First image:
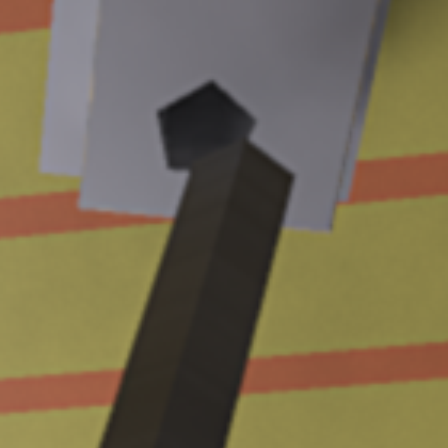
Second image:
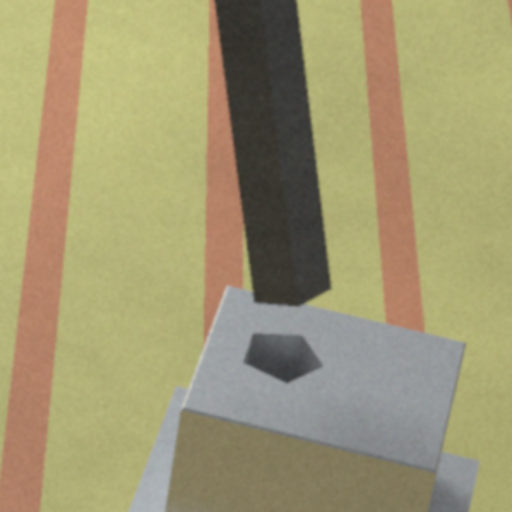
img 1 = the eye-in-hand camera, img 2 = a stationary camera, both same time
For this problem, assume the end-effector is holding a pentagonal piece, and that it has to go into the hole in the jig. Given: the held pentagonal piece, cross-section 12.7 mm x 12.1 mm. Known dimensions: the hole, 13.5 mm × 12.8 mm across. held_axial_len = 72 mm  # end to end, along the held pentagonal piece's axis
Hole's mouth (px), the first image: [204, 131]
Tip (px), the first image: [242, 182]
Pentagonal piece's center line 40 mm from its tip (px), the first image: [175, 412]
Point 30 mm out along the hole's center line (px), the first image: [211, 221]
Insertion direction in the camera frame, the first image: [0.09, -0.55, 0.83]
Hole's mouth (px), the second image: [281, 356]
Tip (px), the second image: [290, 291]
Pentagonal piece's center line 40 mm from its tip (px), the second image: [260, 54]
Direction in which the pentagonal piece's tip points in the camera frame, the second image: [0.14, 0.93, 0.34]
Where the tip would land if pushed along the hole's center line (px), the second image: [275, 371]
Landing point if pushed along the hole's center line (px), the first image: [236, 136]
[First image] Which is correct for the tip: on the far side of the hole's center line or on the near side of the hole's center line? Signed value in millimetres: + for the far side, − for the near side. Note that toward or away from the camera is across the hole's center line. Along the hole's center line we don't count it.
1.2
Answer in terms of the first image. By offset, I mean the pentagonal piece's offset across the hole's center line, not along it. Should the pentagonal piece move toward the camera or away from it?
toward
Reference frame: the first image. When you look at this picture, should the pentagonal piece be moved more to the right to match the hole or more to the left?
left
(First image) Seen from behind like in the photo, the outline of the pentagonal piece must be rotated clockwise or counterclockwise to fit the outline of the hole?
clockwise
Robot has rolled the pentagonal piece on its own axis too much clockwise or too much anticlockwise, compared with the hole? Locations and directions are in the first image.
anticlockwise
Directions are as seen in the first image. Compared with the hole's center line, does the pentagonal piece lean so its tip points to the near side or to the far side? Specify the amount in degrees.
Near side, 14°
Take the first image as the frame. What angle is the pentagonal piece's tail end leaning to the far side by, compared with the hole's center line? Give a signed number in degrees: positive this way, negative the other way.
14
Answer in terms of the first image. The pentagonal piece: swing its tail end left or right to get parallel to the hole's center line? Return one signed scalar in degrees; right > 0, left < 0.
14
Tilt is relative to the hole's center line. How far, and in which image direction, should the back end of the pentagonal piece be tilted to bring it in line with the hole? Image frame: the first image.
14° to the right
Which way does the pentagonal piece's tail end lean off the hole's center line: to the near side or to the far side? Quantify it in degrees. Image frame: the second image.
Far side, 12°
